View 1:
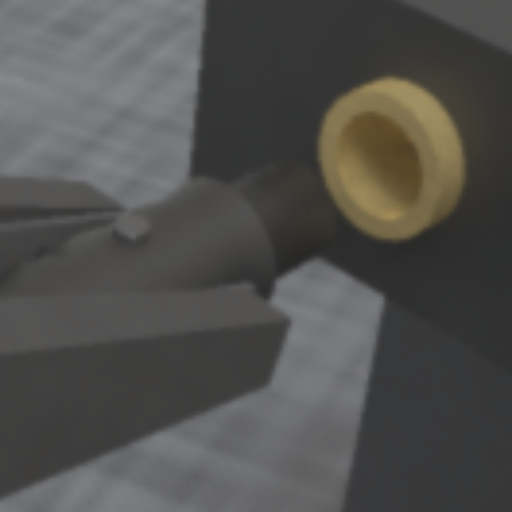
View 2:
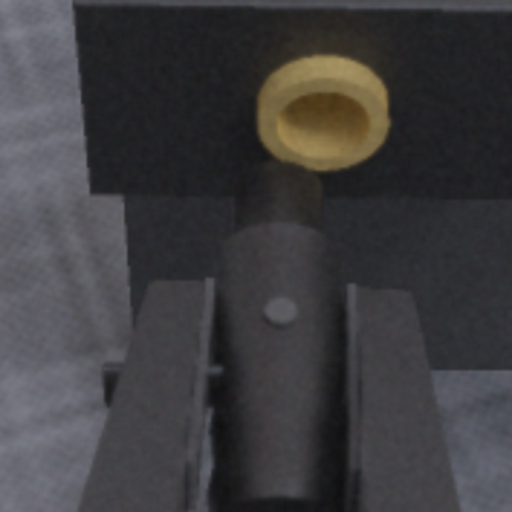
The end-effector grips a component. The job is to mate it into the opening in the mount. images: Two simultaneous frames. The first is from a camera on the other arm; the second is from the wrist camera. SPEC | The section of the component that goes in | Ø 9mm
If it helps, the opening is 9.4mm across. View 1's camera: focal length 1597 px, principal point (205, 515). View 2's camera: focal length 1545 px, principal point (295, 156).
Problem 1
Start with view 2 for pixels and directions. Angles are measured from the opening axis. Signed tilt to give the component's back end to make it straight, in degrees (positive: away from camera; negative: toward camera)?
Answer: -2°
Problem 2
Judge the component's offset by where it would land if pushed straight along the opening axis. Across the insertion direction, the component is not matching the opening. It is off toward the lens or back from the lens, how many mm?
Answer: Back from the lens, 4.5 mm.
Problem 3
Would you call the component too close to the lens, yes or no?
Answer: No
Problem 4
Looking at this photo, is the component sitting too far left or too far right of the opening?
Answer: It's sitting too far left.
